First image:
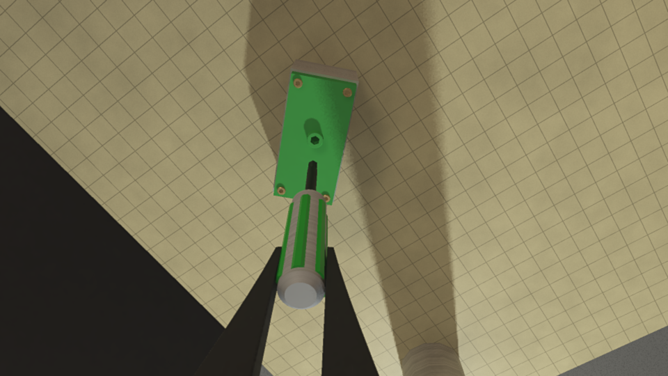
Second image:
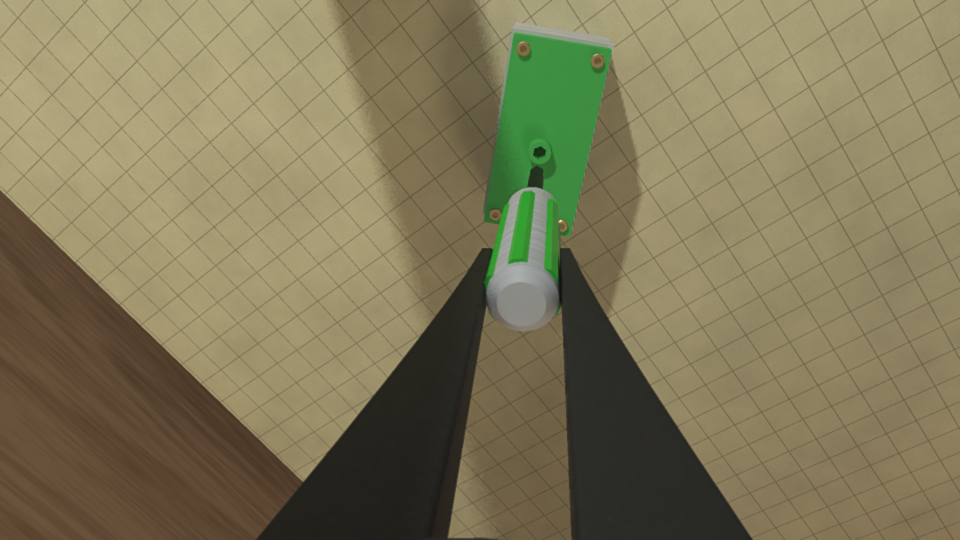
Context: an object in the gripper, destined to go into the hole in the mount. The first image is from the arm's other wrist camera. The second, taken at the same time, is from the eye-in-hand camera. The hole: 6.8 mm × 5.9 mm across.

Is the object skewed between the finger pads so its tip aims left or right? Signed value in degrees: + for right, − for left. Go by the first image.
-1

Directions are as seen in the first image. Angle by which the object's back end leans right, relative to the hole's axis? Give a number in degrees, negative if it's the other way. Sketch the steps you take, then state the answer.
Tip at (312, 164)
50 mm back along its center line: (309, 201)
If it were straight, that would be at (308, 199)
The difference has a component of 1.5 px right
At about 1.95 px/mm, that's 1.5 / 1.95 = 0.8 mm
Its back end leans asin(0.8 / 50) = 1° that way, so its tip points left
Answer: 1

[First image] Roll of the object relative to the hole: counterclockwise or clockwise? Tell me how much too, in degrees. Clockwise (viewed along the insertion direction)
11° counterclockwise

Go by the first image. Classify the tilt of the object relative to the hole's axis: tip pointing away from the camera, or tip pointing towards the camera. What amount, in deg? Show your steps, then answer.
If it were straight, the object would be seen about 21° from end-on
It's seen about 22° from end-on
Its back end leans 22 - 21 = 1° away from the camera, so its tip points towards the camera
Answer: 1° towards

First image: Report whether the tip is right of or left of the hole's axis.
Right

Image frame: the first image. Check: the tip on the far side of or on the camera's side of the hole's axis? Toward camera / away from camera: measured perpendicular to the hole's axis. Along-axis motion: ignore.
Far side
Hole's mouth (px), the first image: (314, 140)
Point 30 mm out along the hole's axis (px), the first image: (312, 154)
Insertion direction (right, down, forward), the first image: [0.00, -0.40, 0.91]
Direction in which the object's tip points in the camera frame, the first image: [-0.01, -0.43, 0.90]
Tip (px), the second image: (536, 172)
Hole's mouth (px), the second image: (539, 153)
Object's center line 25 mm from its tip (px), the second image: (534, 189)
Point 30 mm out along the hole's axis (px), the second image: (538, 170)
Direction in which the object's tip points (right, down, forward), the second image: [0.11, -0.39, 0.91]
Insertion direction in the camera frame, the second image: [0.10, -0.42, 0.90]
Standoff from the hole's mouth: 41.4 mm
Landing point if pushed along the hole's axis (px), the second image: (538, 148)
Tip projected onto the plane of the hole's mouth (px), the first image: (315, 143)

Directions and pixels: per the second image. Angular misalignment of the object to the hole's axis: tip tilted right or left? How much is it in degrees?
1° right

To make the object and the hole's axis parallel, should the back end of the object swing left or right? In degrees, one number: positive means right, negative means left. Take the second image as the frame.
1

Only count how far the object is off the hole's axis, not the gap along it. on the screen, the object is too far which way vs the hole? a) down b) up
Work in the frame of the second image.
b

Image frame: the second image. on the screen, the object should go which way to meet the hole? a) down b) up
a
